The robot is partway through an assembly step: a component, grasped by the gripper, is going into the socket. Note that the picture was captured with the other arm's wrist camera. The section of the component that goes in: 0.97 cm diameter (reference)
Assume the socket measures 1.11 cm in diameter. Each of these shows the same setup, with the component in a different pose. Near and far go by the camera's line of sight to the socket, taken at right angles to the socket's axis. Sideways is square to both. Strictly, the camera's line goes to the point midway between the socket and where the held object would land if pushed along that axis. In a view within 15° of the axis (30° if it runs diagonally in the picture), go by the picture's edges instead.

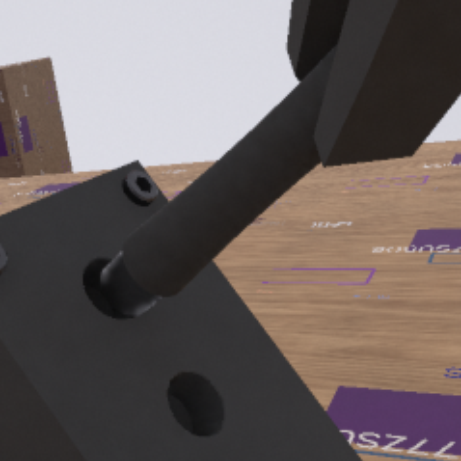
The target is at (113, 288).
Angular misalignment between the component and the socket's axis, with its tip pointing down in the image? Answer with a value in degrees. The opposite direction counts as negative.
0
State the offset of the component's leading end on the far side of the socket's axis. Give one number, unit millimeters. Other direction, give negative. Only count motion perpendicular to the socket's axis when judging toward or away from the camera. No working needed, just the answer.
1
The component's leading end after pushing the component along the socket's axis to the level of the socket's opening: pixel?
(123, 291)
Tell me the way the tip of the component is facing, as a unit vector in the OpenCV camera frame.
[-0.50, 0.44, 0.74]

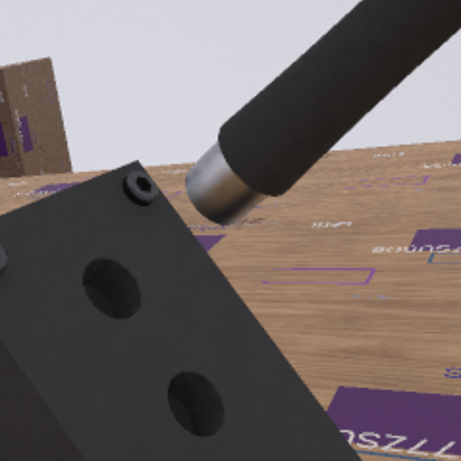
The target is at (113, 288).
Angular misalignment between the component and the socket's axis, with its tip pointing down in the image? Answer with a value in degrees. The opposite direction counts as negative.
0
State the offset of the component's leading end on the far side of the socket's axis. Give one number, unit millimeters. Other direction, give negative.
0
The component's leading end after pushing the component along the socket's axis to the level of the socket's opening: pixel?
(113, 288)
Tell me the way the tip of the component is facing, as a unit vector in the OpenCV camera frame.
[-0.49, 0.44, 0.75]

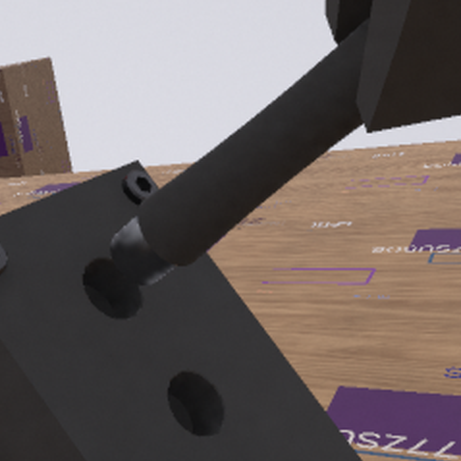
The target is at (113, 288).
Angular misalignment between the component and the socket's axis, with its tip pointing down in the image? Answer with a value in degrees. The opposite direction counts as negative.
-3
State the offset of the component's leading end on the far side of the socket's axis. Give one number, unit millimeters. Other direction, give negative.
1
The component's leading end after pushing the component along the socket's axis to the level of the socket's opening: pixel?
(112, 279)
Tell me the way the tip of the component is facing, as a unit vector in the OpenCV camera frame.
[-0.55, 0.41, 0.73]

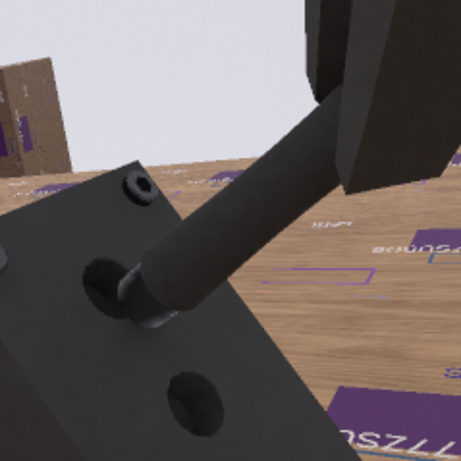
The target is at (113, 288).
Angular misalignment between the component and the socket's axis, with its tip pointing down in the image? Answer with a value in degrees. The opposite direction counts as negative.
0
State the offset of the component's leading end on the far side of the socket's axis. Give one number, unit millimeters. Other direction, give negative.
1
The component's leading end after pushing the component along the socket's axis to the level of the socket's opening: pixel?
(136, 306)
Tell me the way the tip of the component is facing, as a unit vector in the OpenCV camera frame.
[-0.48, 0.42, 0.77]

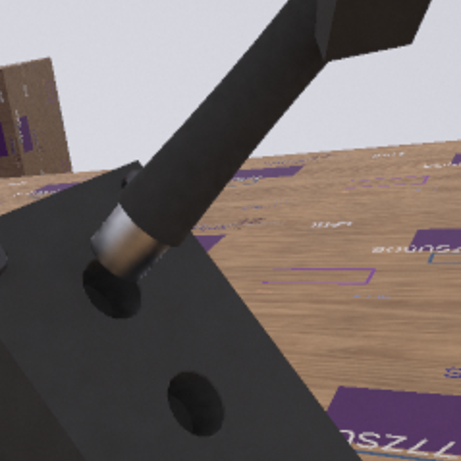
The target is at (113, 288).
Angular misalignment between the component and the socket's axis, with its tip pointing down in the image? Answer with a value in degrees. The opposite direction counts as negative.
5
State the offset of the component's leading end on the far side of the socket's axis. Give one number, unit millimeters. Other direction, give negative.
-3
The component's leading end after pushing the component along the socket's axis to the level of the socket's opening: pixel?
(91, 283)
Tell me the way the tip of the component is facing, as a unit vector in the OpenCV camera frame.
[-0.57, 0.65, 0.49]

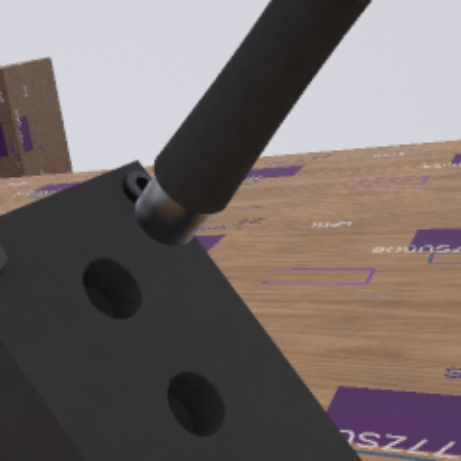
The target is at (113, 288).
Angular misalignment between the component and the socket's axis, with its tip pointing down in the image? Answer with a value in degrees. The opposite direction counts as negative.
8
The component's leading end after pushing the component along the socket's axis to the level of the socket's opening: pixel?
(107, 275)
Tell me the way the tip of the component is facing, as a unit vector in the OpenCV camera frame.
[-0.37, 0.52, 0.77]

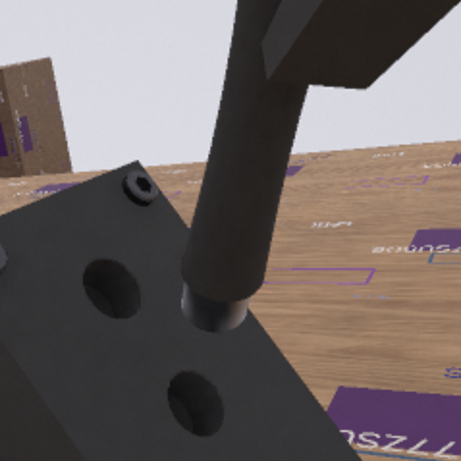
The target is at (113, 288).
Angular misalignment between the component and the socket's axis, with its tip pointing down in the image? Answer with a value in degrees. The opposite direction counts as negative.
26
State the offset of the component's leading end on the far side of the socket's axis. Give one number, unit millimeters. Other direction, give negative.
1
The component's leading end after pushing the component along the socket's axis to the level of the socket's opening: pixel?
(164, 343)
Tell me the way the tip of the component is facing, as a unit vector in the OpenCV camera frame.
[-0.01, 0.60, 0.80]

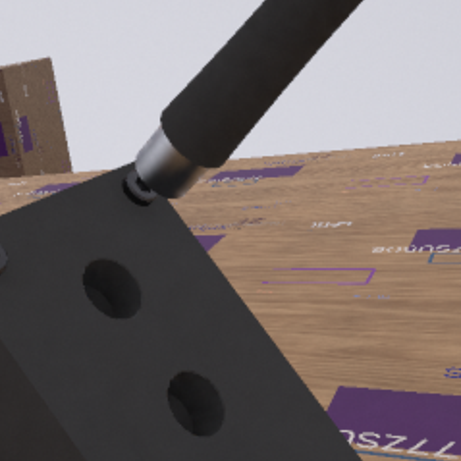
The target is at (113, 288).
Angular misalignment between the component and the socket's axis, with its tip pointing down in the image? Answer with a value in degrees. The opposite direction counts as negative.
2
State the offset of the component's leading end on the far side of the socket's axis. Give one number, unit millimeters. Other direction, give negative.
9
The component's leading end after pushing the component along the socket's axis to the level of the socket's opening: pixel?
(108, 229)
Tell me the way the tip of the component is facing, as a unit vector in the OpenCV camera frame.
[-0.49, 0.49, 0.72]
